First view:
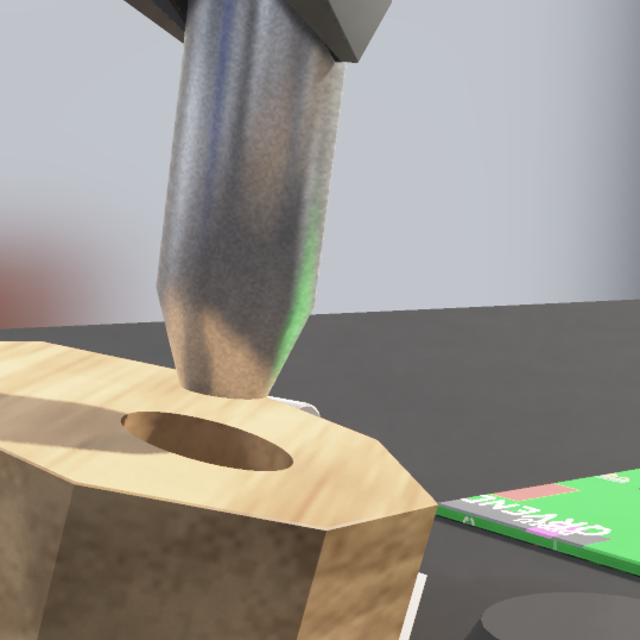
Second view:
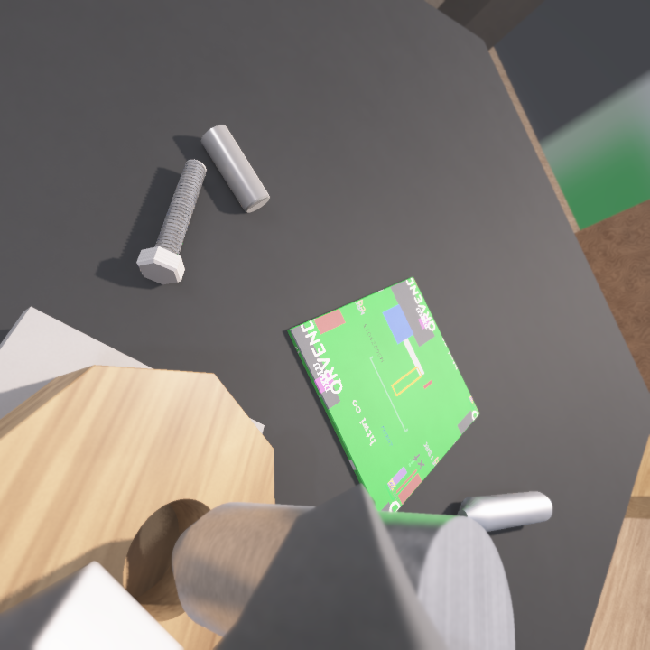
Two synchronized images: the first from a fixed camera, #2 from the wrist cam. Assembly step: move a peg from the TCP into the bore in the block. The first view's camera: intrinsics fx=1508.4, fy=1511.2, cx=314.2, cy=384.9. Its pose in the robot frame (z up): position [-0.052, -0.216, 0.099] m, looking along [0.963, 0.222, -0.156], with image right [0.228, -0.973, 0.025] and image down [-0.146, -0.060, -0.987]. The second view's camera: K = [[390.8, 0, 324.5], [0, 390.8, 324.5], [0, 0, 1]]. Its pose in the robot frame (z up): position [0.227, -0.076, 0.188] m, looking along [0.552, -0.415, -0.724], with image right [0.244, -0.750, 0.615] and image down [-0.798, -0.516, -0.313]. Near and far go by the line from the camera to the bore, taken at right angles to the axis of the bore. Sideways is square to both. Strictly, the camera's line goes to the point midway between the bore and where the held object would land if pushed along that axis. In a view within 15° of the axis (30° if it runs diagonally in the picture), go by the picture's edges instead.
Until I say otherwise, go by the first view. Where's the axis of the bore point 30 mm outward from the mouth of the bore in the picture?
[245, 292]
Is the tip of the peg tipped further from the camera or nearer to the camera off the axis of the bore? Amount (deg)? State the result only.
Nearer, 1.5°
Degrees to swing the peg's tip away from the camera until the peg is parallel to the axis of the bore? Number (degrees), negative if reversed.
1.5
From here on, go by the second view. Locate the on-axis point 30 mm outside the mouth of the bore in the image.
[236, 573]
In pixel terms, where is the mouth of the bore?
[177, 556]
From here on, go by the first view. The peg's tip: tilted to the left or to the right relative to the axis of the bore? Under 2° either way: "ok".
Right
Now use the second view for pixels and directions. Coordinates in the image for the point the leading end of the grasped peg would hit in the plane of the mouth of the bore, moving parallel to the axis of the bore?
[180, 548]
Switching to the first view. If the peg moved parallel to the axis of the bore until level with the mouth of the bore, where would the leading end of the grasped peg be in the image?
[211, 438]
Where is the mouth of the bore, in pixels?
[207, 440]
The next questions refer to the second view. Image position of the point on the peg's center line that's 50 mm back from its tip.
[302, 580]
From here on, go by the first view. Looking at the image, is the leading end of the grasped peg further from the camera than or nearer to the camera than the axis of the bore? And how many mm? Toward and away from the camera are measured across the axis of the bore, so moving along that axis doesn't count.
Further, 2.3 mm
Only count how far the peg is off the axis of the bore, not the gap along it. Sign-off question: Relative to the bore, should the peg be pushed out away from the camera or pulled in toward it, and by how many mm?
In toward the camera, 2.3 mm
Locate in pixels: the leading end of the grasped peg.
[223, 389]
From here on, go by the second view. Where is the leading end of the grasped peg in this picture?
[198, 553]
